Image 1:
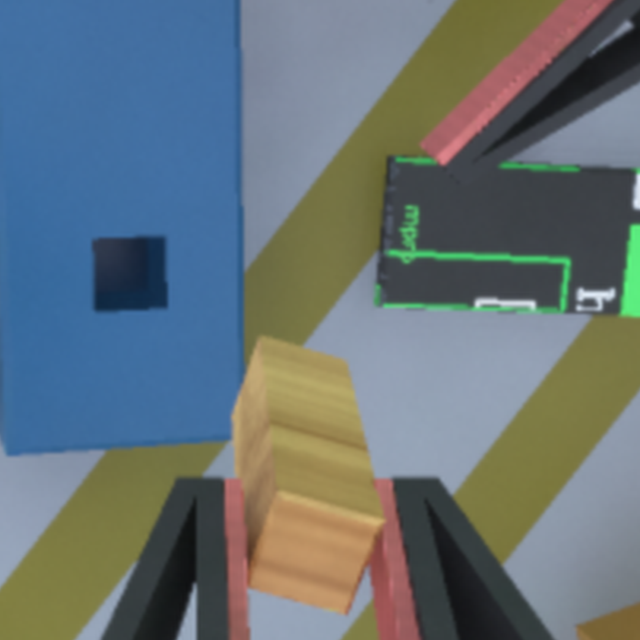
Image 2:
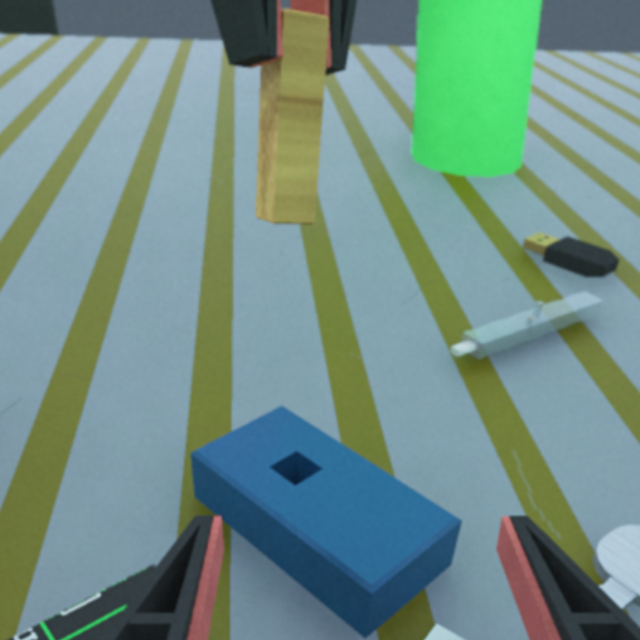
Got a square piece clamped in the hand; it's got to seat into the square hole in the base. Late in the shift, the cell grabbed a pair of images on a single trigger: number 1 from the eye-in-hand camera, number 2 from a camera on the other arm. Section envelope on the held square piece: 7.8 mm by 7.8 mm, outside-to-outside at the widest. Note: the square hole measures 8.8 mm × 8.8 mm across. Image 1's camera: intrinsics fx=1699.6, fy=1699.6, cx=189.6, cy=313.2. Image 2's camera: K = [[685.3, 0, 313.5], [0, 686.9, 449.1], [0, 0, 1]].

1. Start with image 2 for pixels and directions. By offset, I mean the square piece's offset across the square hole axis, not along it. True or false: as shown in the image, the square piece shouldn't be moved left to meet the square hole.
True
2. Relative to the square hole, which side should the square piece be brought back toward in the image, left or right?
Right
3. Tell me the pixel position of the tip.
(284, 221)
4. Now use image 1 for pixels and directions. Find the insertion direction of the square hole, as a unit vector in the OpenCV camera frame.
[-0.20, -0.18, 0.96]
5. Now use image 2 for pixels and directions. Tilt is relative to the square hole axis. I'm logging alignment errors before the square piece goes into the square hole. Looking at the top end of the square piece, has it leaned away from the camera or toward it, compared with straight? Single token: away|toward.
away
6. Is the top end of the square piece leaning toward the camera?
No
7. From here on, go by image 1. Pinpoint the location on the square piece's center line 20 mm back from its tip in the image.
(303, 487)
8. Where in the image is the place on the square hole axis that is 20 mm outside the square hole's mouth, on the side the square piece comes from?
(161, 303)
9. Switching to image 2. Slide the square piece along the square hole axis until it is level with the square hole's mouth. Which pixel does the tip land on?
(281, 474)
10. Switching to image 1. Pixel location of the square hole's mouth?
(130, 273)
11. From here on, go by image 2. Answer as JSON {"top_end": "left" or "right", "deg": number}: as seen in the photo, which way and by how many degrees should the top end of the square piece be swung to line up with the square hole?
{"top_end": "left", "deg": 2}
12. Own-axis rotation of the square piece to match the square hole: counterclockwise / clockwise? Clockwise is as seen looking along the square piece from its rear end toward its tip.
Counterclockwise
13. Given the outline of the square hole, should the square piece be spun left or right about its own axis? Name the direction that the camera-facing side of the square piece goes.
Right
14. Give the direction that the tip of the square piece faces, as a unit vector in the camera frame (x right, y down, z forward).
[-0.07, 0.91, 0.41]
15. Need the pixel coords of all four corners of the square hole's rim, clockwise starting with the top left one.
(268, 466), (296, 450), (323, 468), (295, 485)
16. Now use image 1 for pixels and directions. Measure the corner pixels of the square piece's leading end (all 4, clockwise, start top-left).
(259, 333), (346, 358), (317, 438), (231, 413)
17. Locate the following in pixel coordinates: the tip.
(288, 386)
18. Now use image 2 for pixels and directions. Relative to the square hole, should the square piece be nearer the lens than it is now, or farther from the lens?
Farther
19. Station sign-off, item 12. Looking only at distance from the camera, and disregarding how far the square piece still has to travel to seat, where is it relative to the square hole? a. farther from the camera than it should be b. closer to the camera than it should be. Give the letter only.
b
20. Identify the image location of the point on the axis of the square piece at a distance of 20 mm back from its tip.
(291, 92)
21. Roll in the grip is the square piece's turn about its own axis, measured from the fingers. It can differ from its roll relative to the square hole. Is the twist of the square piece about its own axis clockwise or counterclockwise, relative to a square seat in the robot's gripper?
Clockwise
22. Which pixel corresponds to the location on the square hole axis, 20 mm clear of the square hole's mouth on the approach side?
(298, 395)
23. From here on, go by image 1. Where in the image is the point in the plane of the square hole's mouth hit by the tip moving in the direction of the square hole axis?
(163, 277)
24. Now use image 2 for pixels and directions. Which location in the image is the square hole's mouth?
(296, 467)
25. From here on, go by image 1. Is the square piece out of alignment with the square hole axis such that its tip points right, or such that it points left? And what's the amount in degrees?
11 deg right
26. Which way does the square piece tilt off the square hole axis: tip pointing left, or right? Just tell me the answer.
Right
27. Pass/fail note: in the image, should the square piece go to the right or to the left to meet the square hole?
To the left
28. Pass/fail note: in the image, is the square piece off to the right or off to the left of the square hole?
Off to the right
